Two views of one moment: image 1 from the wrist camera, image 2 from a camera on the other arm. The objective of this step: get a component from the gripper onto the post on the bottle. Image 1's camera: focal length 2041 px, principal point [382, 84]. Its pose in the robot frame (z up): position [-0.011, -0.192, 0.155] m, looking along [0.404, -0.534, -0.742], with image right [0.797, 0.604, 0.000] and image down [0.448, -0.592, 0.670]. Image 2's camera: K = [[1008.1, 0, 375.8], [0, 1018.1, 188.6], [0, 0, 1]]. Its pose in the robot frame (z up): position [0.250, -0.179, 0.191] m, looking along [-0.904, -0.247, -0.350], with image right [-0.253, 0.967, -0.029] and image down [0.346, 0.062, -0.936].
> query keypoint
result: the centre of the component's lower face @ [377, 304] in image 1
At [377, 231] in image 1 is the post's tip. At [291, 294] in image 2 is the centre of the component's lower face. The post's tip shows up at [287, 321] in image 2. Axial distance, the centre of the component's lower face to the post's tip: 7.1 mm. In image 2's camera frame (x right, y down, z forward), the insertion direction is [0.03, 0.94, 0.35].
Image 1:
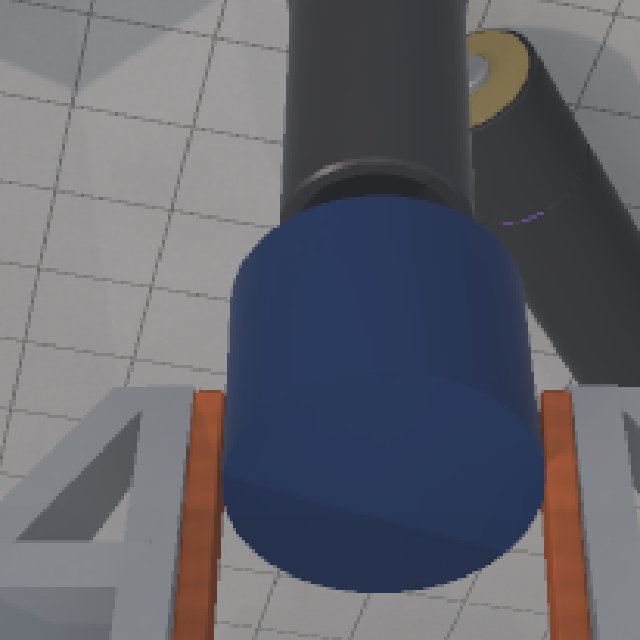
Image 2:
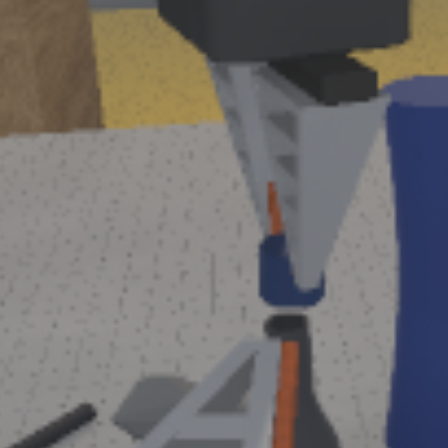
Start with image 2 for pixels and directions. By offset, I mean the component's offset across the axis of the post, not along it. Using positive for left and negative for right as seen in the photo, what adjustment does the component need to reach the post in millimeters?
+1.6 mm
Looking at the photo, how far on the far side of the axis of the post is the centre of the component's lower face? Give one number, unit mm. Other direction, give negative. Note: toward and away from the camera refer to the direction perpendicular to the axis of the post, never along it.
0.4
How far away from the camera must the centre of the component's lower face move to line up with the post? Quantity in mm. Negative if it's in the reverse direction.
-0.4
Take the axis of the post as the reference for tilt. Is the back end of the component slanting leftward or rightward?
It slants rightward.
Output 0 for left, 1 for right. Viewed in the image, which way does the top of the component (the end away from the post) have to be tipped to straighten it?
0
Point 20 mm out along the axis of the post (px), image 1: [376, 518]
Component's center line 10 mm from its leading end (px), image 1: [382, 440]
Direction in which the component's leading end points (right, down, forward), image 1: [-0.03, -0.60, 0.80]
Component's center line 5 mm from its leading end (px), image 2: [292, 276]
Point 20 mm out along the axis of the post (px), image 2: [282, 247]
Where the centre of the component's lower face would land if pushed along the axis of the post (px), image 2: [293, 320]
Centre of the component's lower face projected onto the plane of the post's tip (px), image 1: [377, 211]
